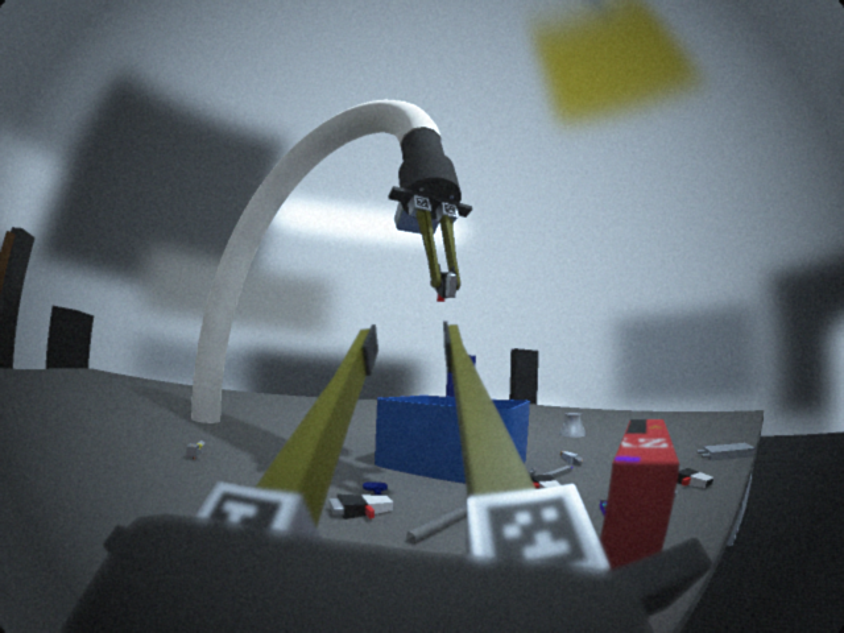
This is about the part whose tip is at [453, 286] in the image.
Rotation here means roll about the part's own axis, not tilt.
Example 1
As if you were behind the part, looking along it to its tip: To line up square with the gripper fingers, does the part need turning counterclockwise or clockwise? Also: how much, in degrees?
Counterclockwise, 9 deg
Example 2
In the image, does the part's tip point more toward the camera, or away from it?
Toward
